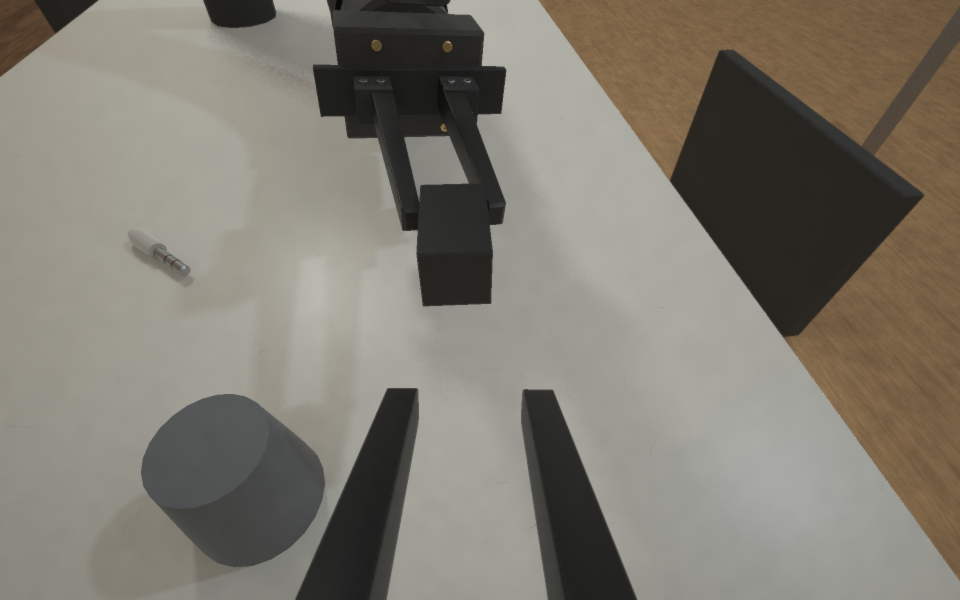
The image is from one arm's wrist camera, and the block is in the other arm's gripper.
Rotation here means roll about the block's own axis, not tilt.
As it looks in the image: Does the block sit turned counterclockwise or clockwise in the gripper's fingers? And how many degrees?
counterclockwise, 5°
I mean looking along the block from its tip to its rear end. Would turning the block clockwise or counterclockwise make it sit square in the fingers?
clockwise
